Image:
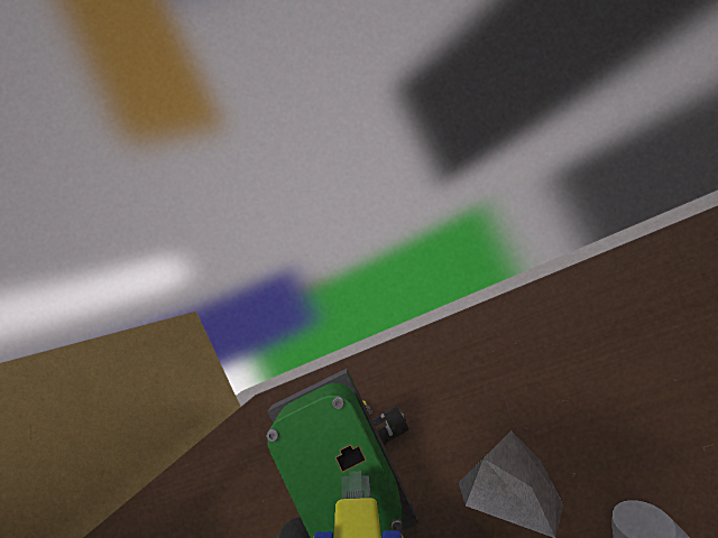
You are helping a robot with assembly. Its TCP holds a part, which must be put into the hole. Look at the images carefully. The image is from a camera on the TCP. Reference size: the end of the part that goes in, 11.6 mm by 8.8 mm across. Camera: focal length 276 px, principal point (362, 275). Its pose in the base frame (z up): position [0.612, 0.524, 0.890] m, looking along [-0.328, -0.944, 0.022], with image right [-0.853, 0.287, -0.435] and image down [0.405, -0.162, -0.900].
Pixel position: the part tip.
(355, 483)

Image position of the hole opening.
(350, 458)

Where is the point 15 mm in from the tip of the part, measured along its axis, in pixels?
(356, 513)

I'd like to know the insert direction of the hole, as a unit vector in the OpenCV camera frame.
[-0.01, 0.03, 1.00]

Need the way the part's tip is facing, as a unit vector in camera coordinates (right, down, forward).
[-0.06, -0.03, 1.00]

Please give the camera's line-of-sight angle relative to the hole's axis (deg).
32.0

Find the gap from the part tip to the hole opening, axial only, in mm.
16.0

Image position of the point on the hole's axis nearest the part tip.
(349, 482)

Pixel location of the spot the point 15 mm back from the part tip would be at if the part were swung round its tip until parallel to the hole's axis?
(354, 511)

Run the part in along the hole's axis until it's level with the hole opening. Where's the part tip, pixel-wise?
(355, 459)

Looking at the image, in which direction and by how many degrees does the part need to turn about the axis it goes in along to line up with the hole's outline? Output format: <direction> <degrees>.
counterclockwise 25.8

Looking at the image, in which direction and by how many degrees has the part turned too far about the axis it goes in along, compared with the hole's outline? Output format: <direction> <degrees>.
clockwise 25.8

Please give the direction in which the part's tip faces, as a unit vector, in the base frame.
[-0.29, -0.95, 0.07]

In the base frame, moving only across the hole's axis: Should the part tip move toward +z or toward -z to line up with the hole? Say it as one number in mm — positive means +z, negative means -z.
1.4

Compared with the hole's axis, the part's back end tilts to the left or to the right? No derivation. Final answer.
Right

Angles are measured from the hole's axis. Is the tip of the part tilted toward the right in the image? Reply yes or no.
no

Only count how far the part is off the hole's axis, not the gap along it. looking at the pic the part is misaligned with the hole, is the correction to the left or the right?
to the left

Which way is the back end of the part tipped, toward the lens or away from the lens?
Away from the lens

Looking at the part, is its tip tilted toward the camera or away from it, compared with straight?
toward

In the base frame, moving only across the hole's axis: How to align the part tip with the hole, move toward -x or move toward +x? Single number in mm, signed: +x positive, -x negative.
2.0

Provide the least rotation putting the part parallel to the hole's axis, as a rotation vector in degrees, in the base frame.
[4, -1, -1]
